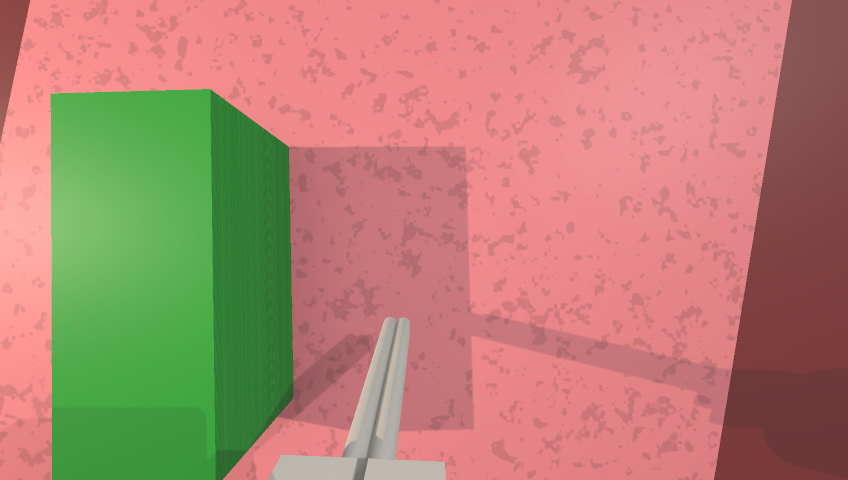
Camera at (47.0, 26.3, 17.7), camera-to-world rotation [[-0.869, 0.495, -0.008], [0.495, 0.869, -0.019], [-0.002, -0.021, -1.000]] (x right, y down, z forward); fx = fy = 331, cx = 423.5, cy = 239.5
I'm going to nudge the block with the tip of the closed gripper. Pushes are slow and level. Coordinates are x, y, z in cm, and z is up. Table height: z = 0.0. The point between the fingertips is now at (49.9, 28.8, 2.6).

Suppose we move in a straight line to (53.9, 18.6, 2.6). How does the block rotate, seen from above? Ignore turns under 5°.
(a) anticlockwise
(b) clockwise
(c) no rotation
a
